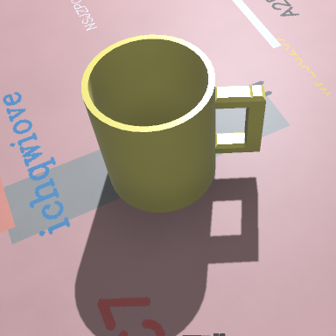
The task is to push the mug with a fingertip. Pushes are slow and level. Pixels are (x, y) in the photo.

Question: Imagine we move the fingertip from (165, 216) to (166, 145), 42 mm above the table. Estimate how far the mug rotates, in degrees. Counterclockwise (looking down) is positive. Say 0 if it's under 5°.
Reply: 0
